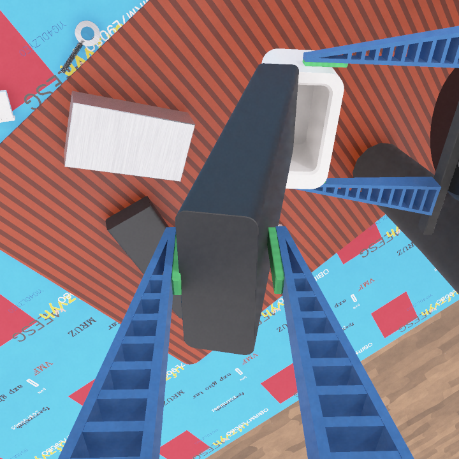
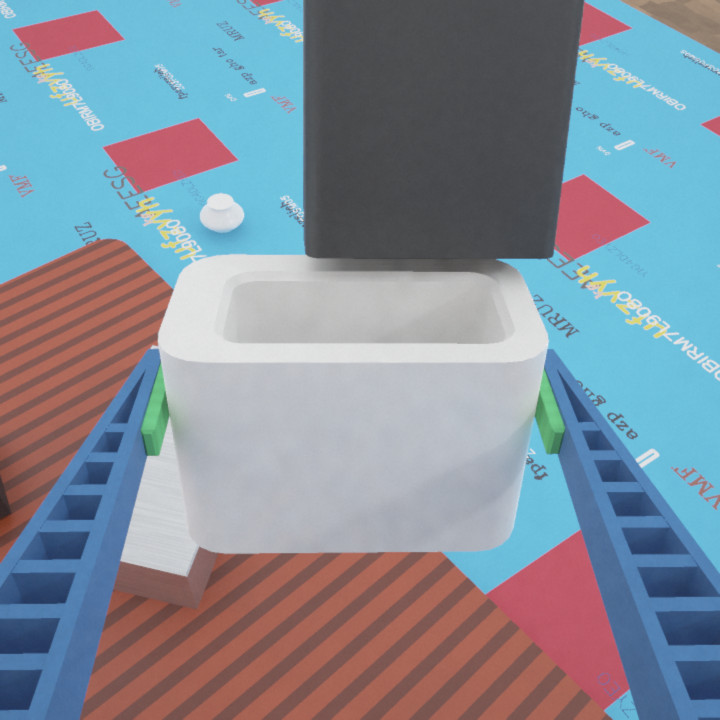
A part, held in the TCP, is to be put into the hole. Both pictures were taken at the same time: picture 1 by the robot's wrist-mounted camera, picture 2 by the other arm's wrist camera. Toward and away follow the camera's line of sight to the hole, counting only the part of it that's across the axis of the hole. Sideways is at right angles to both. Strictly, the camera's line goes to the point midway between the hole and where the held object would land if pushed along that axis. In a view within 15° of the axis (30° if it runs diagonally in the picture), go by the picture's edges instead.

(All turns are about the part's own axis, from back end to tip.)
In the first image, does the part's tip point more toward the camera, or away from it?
away

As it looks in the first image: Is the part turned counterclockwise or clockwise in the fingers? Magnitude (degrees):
counterclockwise, 1 degree
